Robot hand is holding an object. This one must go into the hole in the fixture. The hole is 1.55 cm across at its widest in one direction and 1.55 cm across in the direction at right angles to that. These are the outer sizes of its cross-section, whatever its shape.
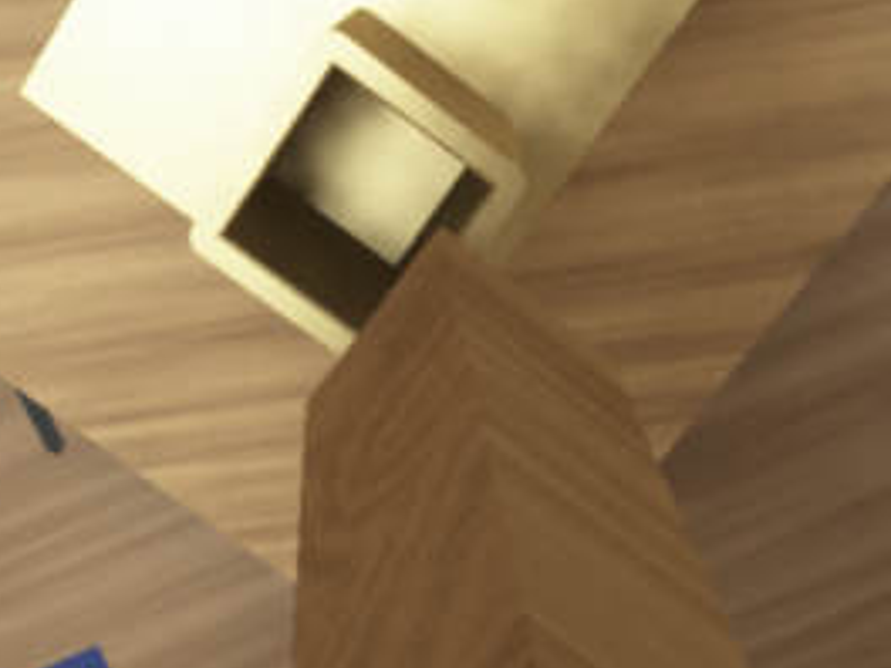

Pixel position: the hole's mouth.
(355,211)
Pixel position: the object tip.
(456,377)
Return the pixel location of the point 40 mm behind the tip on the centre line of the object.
(495,585)
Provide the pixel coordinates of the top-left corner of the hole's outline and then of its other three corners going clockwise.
(333,66), (492,187), (376,348), (221,235)
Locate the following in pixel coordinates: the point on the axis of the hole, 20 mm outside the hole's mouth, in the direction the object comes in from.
(341,249)
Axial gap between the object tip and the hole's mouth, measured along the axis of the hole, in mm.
Hard to tell when looking along the axis: probably 20 to 37 mm. A side view would help.
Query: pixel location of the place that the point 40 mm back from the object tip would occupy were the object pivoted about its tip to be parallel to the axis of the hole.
(452,536)
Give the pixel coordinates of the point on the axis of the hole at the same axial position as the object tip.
(339,254)
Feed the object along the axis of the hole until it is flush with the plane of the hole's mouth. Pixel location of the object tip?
(457,319)
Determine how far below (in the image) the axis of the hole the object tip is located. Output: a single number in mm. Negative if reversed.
8.3
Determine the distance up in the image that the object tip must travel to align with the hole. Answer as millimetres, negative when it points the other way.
8.3
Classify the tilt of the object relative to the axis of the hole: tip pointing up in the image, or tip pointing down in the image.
up
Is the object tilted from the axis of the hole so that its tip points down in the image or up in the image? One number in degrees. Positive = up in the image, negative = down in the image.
4
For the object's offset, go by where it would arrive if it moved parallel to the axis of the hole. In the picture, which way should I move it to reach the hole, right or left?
left
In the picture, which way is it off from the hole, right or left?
right
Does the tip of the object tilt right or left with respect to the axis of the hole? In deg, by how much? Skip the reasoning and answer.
left, 3°
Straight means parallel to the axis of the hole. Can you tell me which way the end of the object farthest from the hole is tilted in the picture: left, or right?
Right
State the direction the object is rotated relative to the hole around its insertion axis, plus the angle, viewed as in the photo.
clockwise, 2°
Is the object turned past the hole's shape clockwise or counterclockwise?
clockwise
